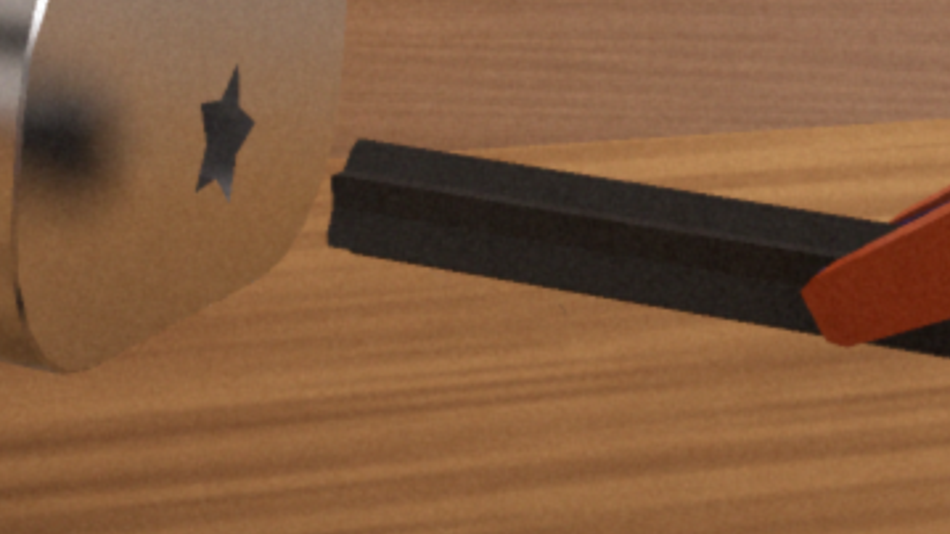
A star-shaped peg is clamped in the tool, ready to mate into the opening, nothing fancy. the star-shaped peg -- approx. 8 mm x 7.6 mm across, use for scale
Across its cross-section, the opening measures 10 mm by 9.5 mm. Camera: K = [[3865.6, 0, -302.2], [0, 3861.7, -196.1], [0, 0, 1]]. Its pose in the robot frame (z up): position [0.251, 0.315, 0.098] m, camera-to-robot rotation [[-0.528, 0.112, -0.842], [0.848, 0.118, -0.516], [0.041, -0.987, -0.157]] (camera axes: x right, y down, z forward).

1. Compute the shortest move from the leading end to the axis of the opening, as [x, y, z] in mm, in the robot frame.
[-0.1, 0.0, 2.8]

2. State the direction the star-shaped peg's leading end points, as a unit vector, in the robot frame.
[0.04, -1.00, 0.00]

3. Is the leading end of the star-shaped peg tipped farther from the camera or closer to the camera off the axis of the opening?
Closer

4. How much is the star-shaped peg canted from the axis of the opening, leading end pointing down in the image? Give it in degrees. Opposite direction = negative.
0.7

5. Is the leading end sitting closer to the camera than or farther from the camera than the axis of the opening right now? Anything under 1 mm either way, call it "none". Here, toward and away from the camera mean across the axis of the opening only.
none

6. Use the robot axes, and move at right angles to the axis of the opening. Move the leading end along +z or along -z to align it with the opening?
+z

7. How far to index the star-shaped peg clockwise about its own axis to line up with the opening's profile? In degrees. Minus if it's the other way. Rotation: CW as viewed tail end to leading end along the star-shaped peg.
0.0

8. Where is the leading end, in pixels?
(342, 199)

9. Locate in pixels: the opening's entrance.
(223, 136)

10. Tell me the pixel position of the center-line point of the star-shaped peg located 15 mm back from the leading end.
(563, 236)

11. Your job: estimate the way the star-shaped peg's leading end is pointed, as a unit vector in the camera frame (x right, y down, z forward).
[-0.87, -0.11, 0.48]

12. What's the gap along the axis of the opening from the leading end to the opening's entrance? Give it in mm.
9 mm

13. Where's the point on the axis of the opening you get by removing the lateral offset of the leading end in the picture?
(345, 158)

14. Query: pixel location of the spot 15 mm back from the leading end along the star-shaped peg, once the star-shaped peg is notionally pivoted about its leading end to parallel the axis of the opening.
(560, 238)

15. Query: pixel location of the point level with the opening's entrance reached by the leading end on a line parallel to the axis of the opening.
(220, 176)
